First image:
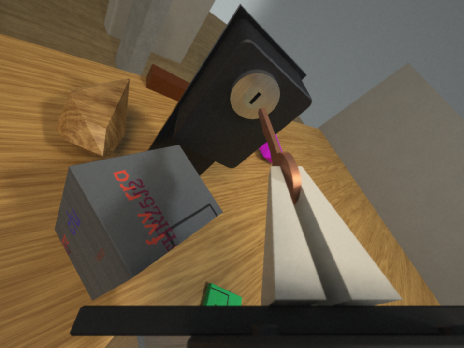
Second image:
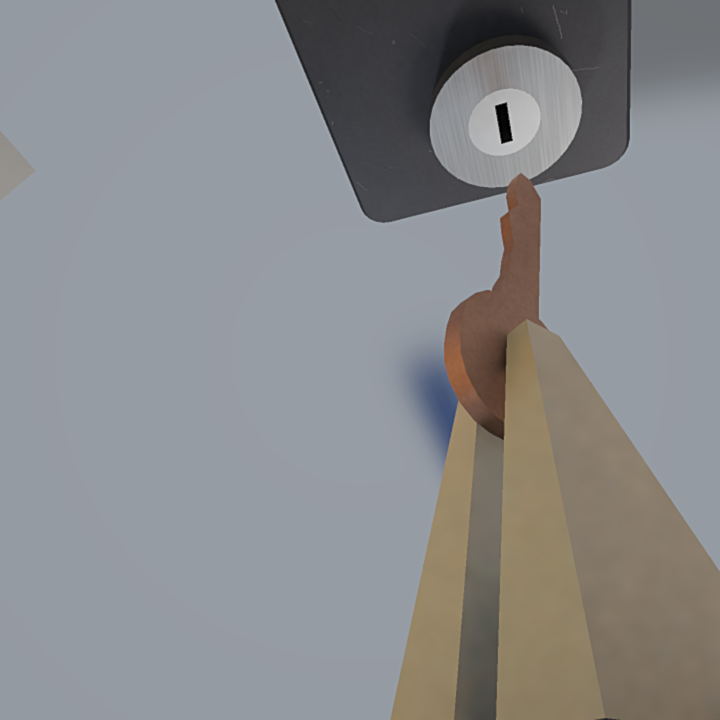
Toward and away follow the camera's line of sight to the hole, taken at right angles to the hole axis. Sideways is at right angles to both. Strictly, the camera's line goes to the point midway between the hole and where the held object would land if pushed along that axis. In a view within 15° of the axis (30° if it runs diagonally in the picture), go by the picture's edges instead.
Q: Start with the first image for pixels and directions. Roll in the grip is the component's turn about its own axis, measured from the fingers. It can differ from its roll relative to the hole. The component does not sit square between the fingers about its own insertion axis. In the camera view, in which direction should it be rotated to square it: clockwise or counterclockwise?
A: Counterclockwise

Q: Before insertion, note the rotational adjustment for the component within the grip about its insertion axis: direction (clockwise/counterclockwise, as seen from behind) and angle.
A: Counterclockwise, 4°

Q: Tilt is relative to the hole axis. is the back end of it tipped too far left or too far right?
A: right

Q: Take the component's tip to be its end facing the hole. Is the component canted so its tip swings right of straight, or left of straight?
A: Left

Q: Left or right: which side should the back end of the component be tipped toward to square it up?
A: Left

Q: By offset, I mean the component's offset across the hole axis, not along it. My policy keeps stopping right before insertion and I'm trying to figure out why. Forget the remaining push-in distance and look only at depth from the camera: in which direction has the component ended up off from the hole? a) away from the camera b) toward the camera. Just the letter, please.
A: b

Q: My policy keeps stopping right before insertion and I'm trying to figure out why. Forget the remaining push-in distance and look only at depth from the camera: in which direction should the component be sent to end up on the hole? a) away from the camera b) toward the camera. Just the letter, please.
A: a

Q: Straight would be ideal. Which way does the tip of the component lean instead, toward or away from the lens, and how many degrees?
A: Toward the lens, 8°

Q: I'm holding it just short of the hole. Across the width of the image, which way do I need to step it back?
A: To the left.

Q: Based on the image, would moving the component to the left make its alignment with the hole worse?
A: No

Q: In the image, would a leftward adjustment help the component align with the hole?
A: Yes

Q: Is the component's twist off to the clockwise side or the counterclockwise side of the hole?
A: counterclockwise

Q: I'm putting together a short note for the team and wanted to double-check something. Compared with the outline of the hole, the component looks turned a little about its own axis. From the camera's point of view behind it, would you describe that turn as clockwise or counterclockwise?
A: Counterclockwise

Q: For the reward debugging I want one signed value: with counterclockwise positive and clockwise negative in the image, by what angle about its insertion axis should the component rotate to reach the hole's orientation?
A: -36°
